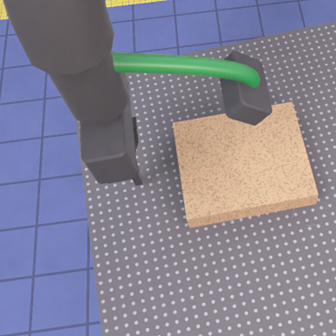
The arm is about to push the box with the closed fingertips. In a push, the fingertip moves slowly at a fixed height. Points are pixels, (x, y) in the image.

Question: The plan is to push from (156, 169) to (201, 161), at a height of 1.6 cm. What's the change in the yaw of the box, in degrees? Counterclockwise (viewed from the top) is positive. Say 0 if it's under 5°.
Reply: 0
